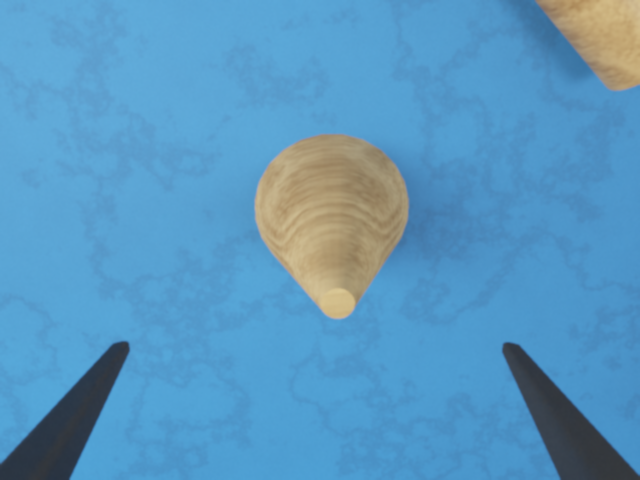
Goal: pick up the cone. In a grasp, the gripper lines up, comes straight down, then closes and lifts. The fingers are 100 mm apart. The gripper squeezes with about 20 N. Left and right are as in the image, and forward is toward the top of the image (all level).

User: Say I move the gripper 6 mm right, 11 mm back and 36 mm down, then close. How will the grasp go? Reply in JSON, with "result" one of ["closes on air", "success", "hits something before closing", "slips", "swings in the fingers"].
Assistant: {"result": "closes on air"}

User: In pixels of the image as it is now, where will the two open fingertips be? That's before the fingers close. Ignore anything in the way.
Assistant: [182, 316] and [485, 317]

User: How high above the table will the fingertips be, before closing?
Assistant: 104 mm
